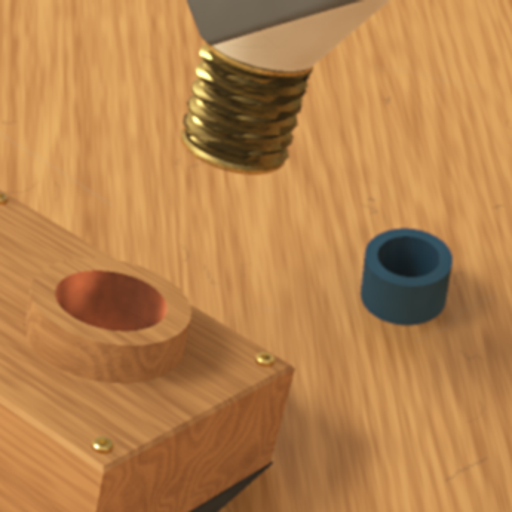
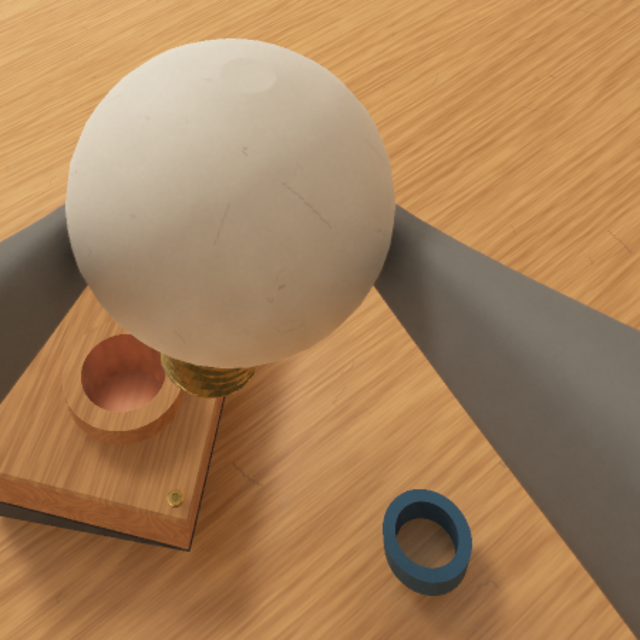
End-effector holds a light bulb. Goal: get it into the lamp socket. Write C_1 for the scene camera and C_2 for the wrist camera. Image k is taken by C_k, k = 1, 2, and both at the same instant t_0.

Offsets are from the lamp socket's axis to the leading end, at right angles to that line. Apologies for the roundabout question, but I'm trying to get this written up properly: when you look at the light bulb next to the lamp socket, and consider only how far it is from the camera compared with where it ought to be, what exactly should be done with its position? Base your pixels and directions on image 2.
Move it farther from the camera
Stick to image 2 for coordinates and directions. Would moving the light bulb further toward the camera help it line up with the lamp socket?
No
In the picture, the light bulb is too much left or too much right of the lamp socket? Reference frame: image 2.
Too much right
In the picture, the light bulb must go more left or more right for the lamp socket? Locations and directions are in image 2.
More left
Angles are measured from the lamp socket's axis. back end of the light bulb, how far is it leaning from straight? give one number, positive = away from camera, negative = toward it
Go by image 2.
-2°
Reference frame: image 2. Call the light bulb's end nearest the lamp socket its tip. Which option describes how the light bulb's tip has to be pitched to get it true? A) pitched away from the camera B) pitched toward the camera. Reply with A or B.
B
